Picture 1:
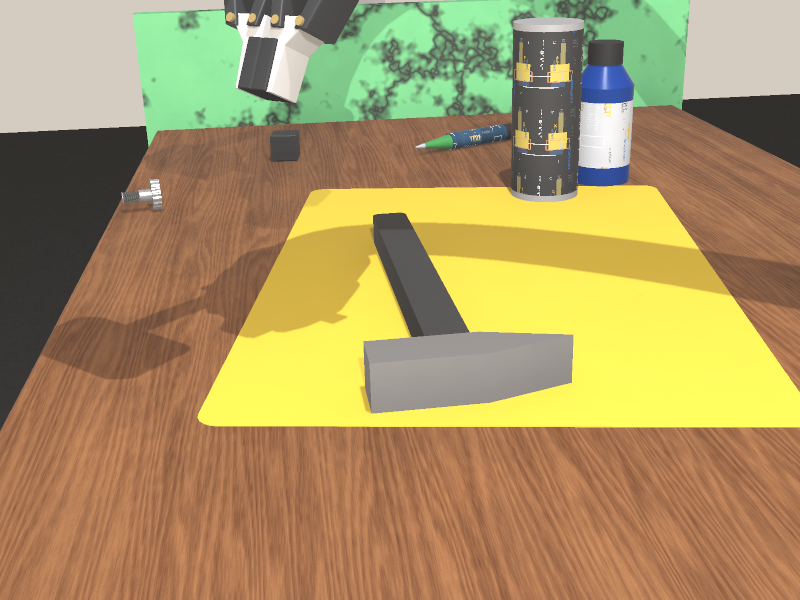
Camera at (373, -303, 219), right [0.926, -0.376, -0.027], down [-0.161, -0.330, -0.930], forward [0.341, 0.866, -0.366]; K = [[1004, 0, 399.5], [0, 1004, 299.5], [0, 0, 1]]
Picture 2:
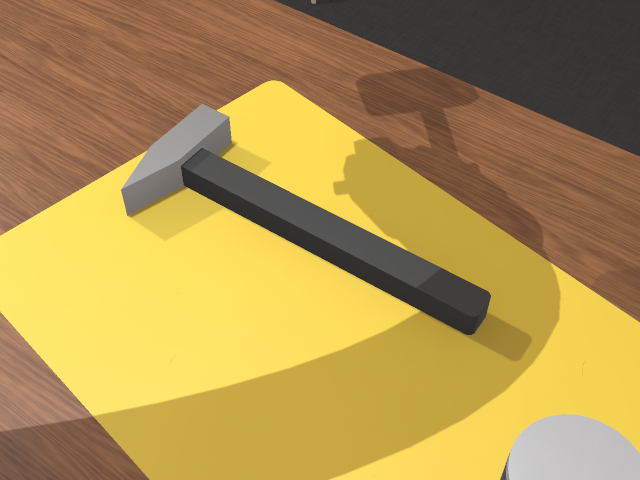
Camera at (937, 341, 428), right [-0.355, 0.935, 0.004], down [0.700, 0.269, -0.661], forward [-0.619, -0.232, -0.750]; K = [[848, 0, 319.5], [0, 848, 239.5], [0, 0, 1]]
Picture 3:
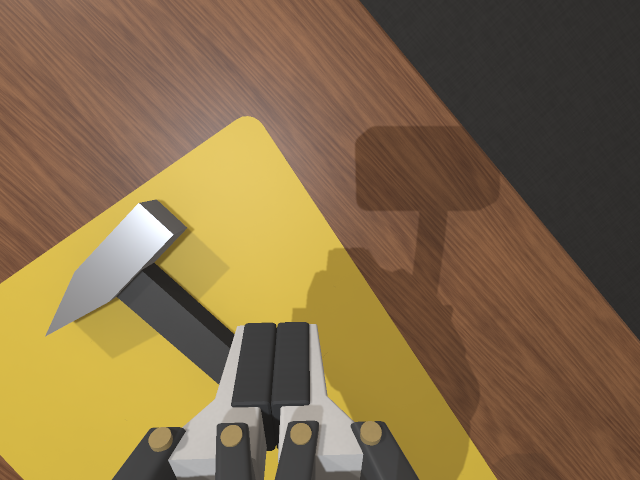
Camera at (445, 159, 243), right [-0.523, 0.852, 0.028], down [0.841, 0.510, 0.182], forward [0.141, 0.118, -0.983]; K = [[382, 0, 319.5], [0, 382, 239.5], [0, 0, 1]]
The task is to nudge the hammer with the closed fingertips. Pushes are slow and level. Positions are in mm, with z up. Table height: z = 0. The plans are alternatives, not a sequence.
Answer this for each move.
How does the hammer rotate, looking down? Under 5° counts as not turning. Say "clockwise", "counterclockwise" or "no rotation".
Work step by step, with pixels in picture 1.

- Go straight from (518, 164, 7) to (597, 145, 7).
Center of mass: (445, 355)
Path: (332, 337) to (483, 325)
Looking along the push, its line passes 46 mm left of the center of mass.
Pushing on the left turns it clockwise.
Answer: clockwise

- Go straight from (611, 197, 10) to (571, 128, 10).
Center of mass: (445, 355)
Path: (465, 284) to (452, 338)
Looking along the push, its line passes 1 mm left of the center of mass.
The fingertip meets that side 74° from head-on, so it slides along it, and the force ends up right of the center of mass.
That turns it counterclockwise.
Answer: counterclockwise

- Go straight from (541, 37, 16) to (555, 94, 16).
Center of mass: (445, 355)
Path: (478, 415) to (452, 359)
Looking along the push, its line passes 1 mm right of the center of mass.
That leaves almost no lever to turn it.
Answer: no rotation
